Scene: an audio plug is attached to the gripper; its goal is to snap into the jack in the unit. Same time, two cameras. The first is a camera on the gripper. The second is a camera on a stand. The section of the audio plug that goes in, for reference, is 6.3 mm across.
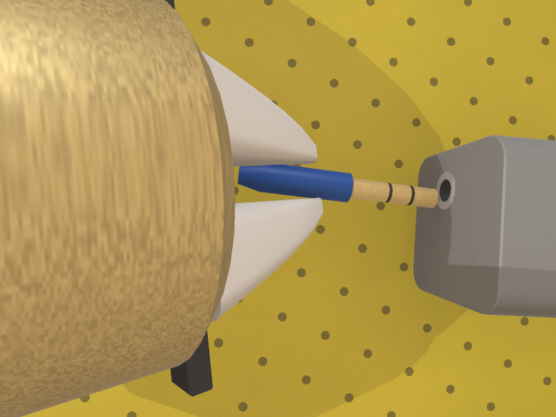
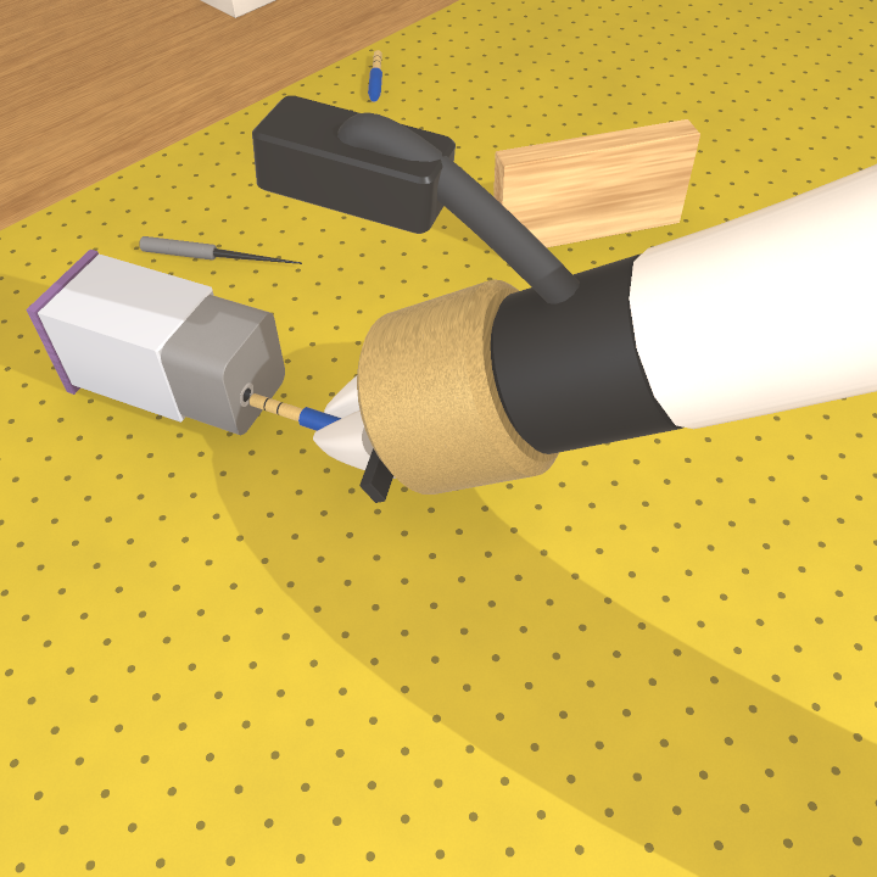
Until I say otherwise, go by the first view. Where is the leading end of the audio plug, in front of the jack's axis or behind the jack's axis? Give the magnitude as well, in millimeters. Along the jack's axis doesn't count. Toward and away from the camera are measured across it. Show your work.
The first view: tip at [435, 198], jack at [445, 190]
The second view: tip at [251, 399], jack at [246, 394]
Let g be the gap along the axis, d the offset away from the first view's camera, and s the offset downward in the first view
s ≈ 2.9 mm
In the first view it looks 2.6 mm out along the axis: 0.89 g + 0.46 d - 0.01 s = 2.6
In the second view it looks 1.3 mm across the axis (down is positive): 0.66 d - 0.75 s = 1.3
Solving: g = 0.2 mm, d = 5.3 mm
So: 5.3 mm behind
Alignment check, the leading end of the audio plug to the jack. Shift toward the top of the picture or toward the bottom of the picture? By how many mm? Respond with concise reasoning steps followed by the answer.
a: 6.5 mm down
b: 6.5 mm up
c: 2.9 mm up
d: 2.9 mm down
Tip at [435, 198], jack at [445, 190]
Gap along the axis ≈ 0.3 mm
Pushed straight in, it lands at [436, 198]
Its miss has a component of 8.9 px toward the bottom of the picture
Scale that way ≈ 3.11 px/mm
Offset = 8.9 / 3.11 = 2.9 mm
So: c
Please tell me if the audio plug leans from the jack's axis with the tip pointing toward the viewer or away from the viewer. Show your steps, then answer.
If it were straight, the audio plug would be seen about 64° from end-on
It's seen about 60° from end-on
Its back end leans 64 - 60 = 4° toward the viewer, so its tip points away from the viewer
So: Away
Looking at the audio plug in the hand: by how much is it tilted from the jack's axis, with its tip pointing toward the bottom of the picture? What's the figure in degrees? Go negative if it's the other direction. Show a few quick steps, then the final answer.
Tip at [435, 198]
50 mm back along its center line: [286, 180]
If it were straight, that would be at [284, 187]
The difference has a component of 8.0 px toward the top of the picture
At about 3.19 px/mm, that's 8.0 / 3.19 = 2.5 mm
Its back end leans asin(2.5 / 50) = 3° that way, so its tip points toward the bottom of the picture
So: 3
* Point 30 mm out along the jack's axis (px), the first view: [352, 183]
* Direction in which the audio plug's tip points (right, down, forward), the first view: [0.98, 0.11, 0.14]
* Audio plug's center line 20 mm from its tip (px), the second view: [286, 410]
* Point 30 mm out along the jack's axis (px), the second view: [301, 412]
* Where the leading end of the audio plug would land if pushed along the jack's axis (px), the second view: [251, 399]
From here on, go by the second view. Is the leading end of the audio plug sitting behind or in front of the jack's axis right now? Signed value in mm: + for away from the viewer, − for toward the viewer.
5.8
